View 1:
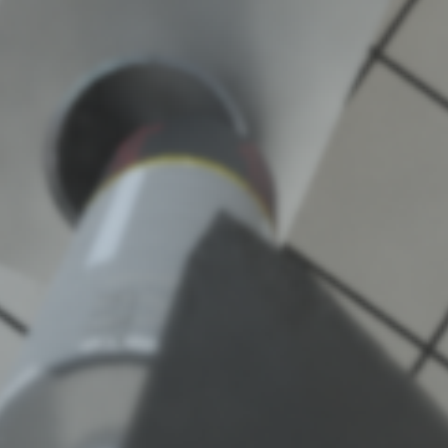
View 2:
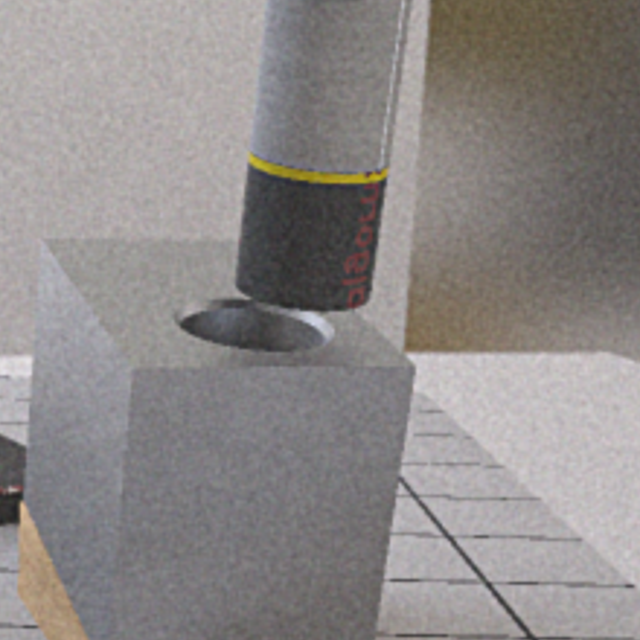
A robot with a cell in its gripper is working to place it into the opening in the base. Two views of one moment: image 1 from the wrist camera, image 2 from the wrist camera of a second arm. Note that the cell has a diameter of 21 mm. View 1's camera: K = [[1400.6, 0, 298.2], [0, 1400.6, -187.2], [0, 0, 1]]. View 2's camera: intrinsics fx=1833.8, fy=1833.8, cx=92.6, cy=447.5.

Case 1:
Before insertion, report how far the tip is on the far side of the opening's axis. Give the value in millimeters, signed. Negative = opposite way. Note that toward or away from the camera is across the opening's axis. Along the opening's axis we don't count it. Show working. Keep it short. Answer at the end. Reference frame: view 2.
View 2: tip at (301,291), opening at (253,324)
View 1: tip at (188,204), opening at (146,157)
Let g be the gap along the axis, d the offset away from view 2's camera, and s the offset to the right in view 2
s ≈ 6.8 mm
In view 2 it looks 5.7 mm out along the axis: 0.95 g + 0.31 d = 5.7
In view 1 it looks 3.3 mm out along the axis: 0.26 g - 0.88 d + 0.39 s = 3.3
Solving: g = 5.7 mm, d = 0.9 mm
So: 0.9

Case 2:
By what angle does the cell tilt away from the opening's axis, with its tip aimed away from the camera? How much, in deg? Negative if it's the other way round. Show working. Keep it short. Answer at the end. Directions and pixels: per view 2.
If it were straight, the cell would be seen about 73° from end-on
It's seen about 73° from end-on
Its back end leans 73 - 73 = 0°
So: 0
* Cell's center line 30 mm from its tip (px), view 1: (168,295)
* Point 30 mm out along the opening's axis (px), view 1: (117,234)
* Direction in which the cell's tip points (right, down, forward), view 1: [-0.01, -0.01, 1.00]
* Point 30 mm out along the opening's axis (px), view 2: (275,132)
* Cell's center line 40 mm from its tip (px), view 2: (335,29)
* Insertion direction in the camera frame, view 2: [-0.08, 0.92, 0.38]
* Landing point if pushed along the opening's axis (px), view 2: (297,327)
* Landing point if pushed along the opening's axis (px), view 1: (191,190)
